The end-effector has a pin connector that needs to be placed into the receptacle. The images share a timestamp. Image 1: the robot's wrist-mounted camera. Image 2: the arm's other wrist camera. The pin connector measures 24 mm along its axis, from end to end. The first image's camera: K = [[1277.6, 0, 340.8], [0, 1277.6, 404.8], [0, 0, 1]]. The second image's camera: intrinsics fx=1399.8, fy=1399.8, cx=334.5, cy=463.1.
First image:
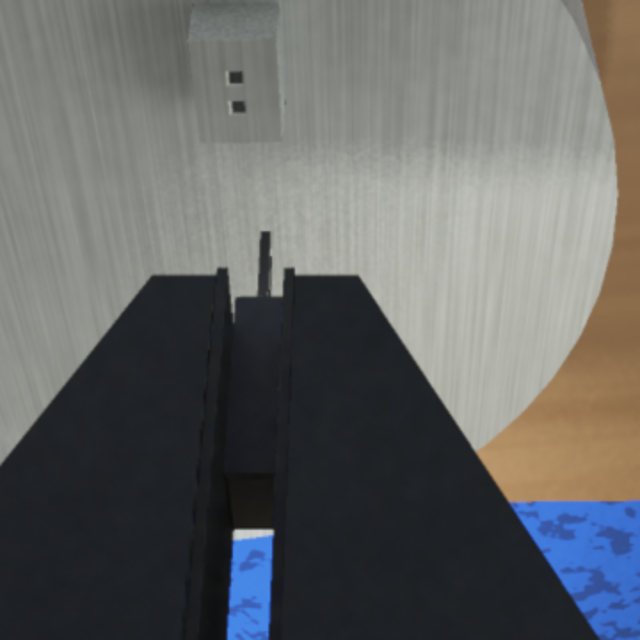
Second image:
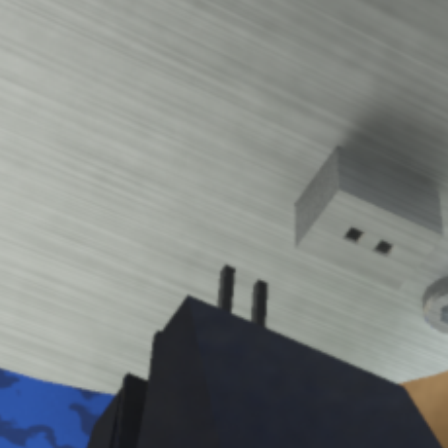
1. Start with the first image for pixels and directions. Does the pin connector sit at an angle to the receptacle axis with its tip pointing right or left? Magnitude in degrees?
1 deg left
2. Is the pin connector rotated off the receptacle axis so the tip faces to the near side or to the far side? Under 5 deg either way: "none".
none
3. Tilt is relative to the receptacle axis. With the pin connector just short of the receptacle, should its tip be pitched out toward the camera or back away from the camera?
Back away from the camera
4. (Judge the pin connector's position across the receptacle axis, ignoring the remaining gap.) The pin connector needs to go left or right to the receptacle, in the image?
Left
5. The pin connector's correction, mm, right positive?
-3 mm
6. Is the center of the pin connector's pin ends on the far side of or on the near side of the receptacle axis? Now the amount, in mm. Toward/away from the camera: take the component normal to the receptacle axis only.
9 mm to the far side
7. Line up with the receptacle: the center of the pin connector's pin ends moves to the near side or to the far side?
near side
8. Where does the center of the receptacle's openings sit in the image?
(236, 93)
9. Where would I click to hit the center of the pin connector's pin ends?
(266, 247)
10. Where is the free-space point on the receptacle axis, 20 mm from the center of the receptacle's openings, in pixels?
(219, 279)
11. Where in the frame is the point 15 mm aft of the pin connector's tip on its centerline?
(259, 400)
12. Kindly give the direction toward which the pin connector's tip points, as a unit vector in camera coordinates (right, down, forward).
[0.00, -0.77, 0.63]
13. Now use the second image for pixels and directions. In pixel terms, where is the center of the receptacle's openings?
(369, 242)
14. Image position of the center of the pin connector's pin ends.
(244, 277)
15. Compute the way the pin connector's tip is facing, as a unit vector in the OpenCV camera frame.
[0.01, -0.77, 0.64]
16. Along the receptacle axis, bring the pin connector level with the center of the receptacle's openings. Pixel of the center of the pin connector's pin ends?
(245, 212)
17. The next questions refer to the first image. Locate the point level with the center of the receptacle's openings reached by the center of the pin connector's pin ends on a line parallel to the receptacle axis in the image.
(269, 191)
